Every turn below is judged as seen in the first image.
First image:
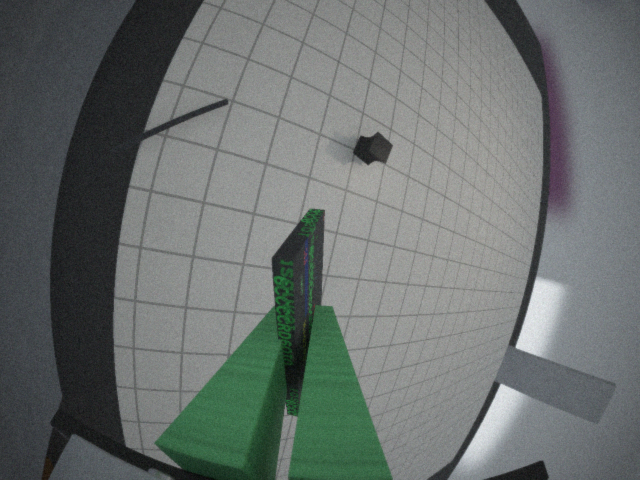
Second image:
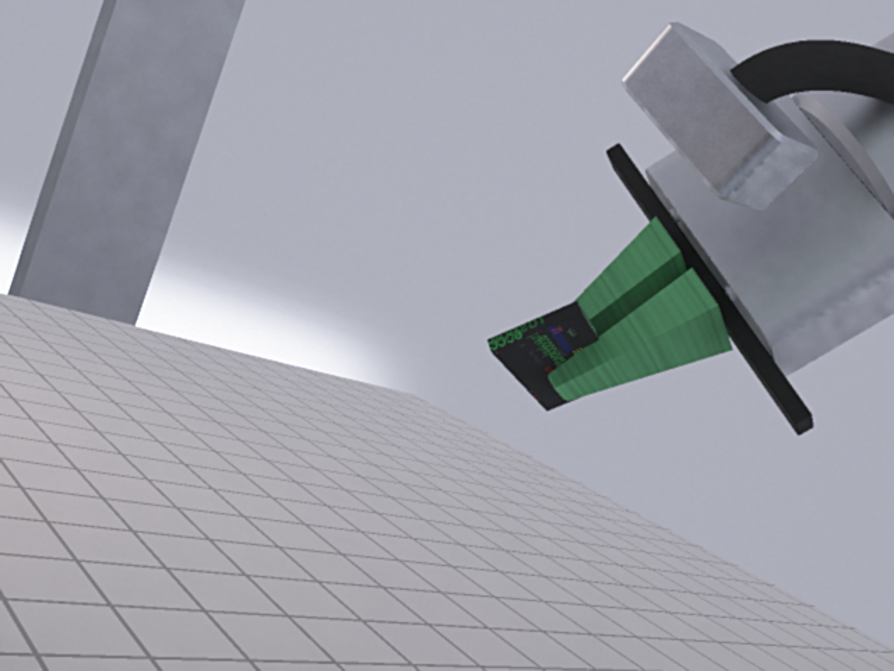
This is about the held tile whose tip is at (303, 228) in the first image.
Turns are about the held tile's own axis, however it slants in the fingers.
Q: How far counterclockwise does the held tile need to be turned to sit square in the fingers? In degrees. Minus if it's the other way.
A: 9

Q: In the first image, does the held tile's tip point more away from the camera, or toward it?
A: Toward
